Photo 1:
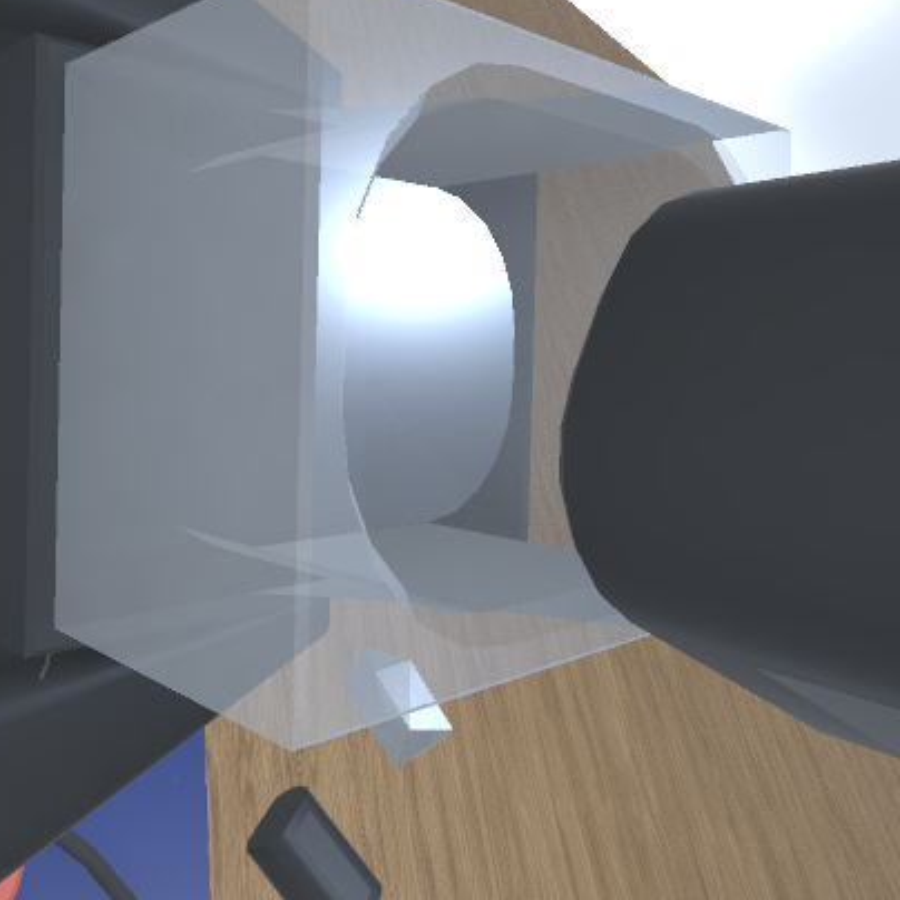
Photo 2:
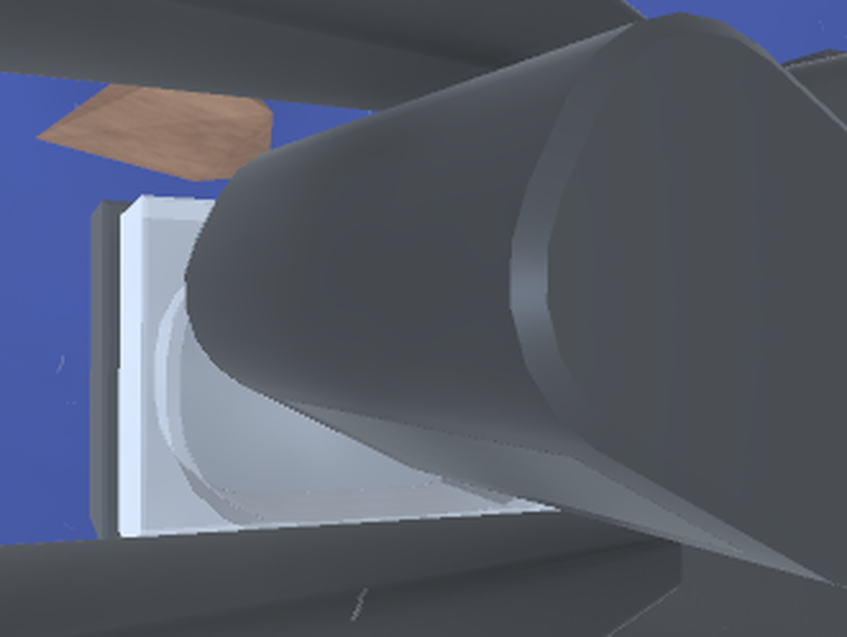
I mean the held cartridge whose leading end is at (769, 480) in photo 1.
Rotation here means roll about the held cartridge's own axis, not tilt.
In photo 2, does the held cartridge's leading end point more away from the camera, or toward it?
Away
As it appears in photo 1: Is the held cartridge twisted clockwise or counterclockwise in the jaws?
Clockwise
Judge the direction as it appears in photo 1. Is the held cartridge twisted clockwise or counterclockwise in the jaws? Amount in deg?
Clockwise, 26°
